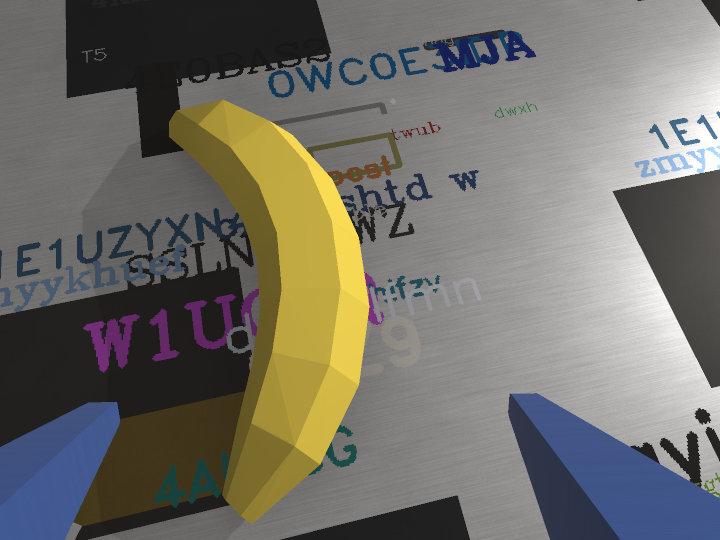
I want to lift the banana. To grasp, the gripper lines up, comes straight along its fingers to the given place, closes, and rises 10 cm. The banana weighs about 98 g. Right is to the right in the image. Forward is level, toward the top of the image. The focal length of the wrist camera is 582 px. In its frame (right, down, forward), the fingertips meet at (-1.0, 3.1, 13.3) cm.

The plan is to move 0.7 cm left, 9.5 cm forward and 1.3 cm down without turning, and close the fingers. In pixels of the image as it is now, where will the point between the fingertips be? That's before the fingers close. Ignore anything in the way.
(305, 120)

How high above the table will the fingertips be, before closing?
4.4 cm

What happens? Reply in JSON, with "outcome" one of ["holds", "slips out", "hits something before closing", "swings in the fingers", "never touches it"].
{"outcome": "never touches it"}

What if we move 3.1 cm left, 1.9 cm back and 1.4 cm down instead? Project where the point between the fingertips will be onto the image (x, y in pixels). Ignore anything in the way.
(182, 501)

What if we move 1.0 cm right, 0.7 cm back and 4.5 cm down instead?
(359, 466)

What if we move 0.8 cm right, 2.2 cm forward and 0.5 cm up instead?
(348, 309)

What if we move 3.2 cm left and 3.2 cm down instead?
(209, 433)
